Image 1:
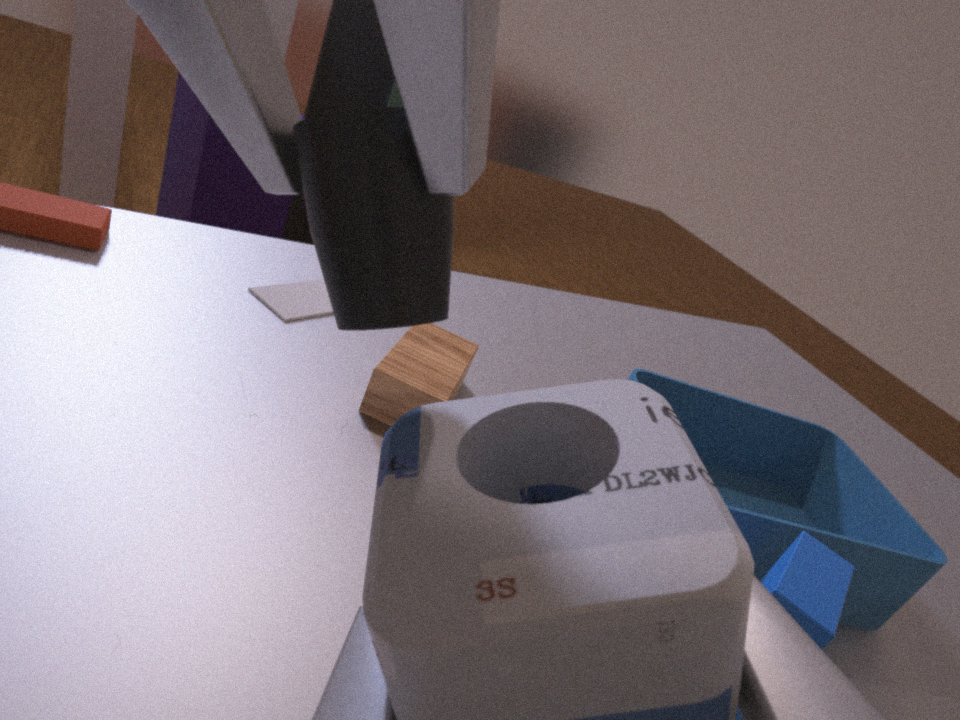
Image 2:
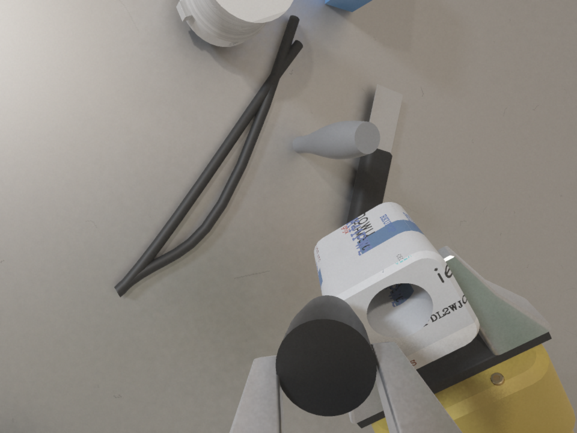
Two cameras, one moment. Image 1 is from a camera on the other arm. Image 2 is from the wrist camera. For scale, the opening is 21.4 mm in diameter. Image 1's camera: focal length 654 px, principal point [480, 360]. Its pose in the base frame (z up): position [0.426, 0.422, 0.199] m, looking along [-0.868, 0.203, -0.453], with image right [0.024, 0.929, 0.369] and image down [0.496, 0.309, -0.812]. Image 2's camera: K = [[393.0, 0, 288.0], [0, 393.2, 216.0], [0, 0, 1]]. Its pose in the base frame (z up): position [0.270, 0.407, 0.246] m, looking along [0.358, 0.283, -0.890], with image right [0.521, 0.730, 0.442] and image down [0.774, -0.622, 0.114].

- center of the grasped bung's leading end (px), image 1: [393, 322]
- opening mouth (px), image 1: [536, 447]
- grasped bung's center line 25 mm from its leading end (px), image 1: [374, 147]
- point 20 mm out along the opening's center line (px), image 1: [522, 310]
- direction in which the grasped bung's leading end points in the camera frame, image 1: [0.09, 0.98, 0.16]
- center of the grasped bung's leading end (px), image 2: [327, 323]
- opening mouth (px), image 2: [399, 311]
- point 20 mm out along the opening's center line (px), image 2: [421, 356]
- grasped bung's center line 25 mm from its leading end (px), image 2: [325, 362]
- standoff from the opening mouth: 12.0 mm
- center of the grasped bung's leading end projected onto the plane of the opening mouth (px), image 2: [322, 298]
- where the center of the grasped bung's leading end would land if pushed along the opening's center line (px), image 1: [408, 390]

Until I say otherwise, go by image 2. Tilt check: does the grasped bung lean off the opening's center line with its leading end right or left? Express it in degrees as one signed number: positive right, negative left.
2

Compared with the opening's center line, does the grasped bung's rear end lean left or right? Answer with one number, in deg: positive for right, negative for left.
-2

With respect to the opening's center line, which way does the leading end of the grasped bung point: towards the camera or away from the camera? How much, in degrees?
away, 21°

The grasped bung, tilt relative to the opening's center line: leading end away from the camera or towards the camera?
away

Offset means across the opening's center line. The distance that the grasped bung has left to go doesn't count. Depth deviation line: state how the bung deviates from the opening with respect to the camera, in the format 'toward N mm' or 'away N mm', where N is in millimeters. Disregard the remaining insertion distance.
toward 13.8 mm

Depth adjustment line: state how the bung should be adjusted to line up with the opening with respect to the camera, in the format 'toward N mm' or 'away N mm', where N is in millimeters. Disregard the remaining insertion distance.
away 13.8 mm

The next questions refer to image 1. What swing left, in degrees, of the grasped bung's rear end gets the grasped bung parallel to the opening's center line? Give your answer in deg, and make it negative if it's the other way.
4

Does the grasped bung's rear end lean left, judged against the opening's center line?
no
